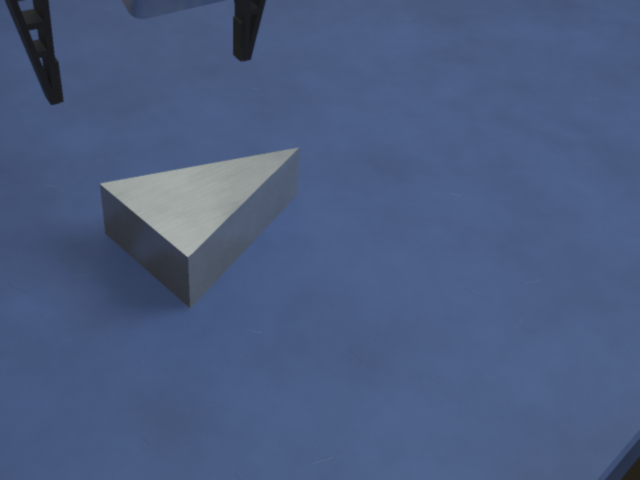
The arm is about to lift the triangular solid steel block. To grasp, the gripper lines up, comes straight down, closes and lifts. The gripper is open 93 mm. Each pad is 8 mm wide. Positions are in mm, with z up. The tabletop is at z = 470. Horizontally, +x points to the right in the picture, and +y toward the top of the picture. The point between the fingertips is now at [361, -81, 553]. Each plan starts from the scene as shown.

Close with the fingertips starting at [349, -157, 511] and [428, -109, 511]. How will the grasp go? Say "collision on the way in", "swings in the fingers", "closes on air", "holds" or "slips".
closes on air

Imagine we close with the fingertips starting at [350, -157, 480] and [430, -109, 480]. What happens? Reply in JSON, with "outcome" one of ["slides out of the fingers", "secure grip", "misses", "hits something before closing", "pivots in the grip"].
{"outcome": "slides out of the fingers"}

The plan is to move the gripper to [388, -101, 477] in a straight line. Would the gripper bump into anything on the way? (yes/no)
yes

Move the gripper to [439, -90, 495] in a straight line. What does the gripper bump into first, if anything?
The triangular solid steel block
